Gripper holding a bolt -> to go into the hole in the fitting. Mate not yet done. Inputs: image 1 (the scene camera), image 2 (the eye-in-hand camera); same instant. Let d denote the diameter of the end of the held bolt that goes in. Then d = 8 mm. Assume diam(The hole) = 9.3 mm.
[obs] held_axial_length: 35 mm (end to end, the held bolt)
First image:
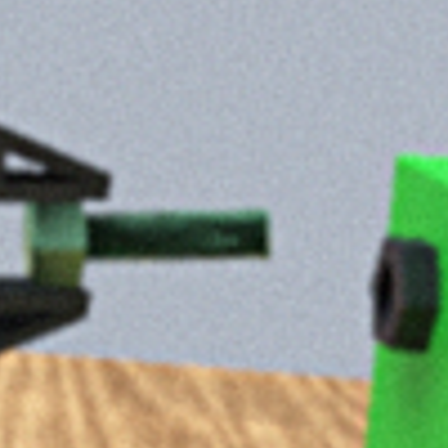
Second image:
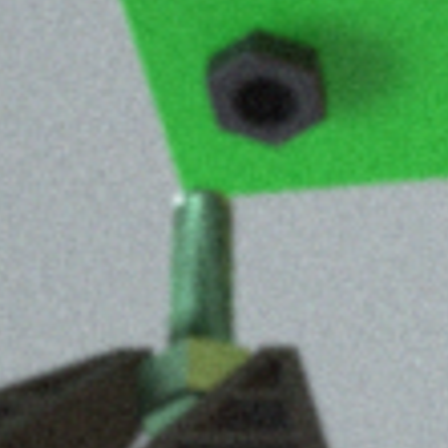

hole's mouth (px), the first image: [385, 293]
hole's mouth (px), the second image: [265, 103]
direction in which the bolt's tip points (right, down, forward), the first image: [0.98, -0.03, 0.18]
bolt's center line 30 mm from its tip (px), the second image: [200, 393]
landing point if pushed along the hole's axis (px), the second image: [219, 120]
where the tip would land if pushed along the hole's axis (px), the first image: [386, 242]
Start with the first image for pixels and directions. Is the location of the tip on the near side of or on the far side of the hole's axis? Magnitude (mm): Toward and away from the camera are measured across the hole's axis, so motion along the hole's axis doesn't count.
far side, 1 mm
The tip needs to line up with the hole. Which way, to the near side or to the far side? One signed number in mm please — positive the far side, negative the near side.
-1
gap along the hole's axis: 18 mm
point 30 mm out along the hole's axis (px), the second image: [244, 255]
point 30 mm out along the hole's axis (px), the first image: [184, 280]
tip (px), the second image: [203, 206]
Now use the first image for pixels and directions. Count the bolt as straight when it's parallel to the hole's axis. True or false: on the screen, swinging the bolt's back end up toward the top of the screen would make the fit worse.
False
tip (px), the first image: [267, 234]
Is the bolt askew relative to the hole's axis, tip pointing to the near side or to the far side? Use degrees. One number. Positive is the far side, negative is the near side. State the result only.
-4
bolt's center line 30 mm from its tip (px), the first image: [60, 238]
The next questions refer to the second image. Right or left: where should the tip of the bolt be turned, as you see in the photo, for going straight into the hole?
right
